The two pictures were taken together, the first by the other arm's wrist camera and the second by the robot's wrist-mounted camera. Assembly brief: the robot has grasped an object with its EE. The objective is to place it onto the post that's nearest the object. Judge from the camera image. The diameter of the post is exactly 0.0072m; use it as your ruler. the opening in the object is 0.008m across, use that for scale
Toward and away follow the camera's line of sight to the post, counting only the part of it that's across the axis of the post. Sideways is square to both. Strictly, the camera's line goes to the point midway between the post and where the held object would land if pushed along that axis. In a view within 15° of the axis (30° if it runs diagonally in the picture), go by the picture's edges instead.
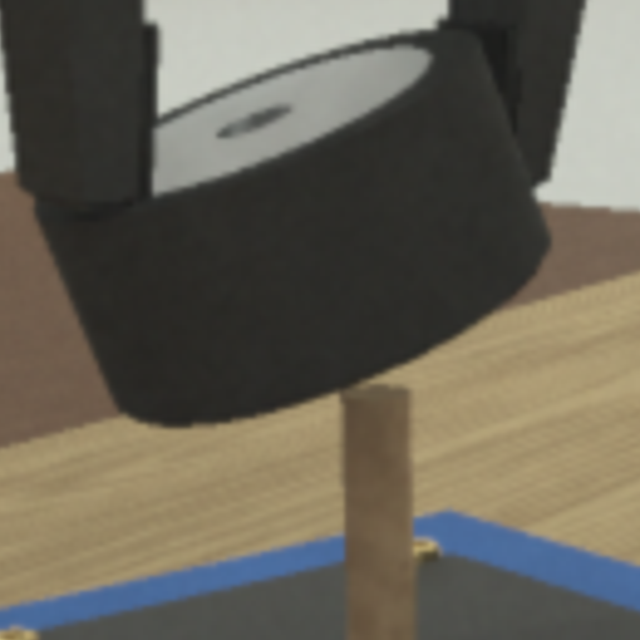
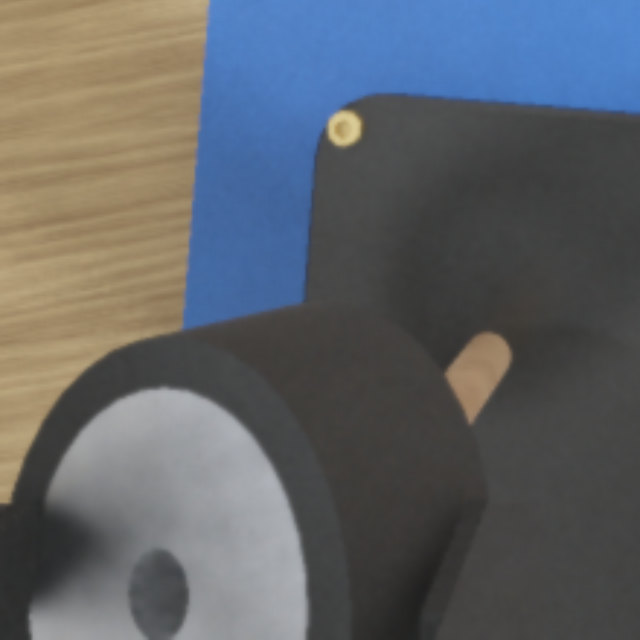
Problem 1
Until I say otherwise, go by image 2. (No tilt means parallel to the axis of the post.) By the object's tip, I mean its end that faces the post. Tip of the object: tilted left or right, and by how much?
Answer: Right by 20°
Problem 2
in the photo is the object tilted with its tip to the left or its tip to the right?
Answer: right
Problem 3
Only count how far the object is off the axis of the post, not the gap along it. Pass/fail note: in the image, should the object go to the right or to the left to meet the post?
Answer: To the right
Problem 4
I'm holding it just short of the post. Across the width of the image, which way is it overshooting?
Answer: To the left.
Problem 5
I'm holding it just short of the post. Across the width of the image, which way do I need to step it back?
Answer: To the right.
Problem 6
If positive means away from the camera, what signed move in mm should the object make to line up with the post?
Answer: -6.3 mm
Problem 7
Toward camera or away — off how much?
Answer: 6.3 mm away from the camera.
